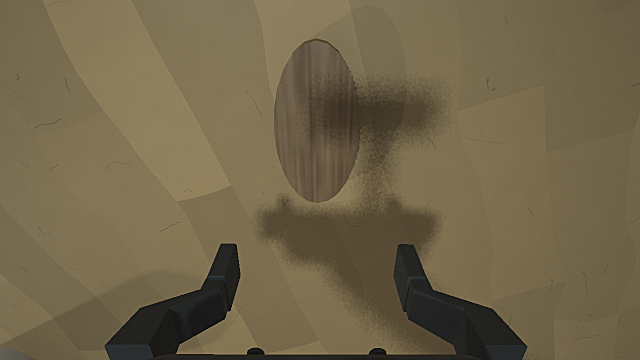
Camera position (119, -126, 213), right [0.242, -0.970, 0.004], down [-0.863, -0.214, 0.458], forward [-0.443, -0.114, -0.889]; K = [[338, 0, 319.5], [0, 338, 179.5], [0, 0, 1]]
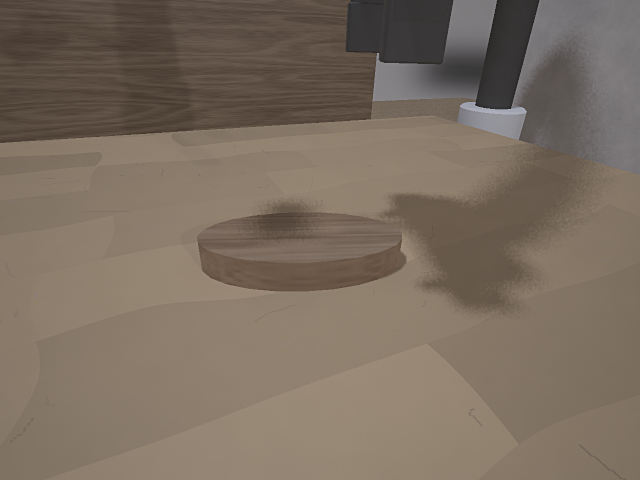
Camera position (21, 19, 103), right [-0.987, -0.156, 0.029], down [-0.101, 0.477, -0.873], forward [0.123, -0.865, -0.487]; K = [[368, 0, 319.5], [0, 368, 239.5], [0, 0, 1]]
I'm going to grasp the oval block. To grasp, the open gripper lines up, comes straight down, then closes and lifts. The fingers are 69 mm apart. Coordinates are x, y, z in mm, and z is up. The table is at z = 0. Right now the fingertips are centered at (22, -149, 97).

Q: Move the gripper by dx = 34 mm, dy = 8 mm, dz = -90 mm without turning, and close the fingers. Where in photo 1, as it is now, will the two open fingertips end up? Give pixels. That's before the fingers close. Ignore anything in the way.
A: (264, 121) and (373, 121)

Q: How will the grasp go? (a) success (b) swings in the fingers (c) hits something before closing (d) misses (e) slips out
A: a

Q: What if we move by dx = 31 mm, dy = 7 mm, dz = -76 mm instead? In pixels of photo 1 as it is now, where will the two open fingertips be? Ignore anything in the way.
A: (260, 133) and (375, 134)

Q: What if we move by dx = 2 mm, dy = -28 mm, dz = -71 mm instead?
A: (306, 191) and (414, 191)

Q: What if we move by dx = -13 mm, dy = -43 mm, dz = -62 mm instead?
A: (323, 222) and (431, 222)

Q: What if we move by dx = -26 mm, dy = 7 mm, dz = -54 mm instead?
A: (240, 232) and (352, 232)
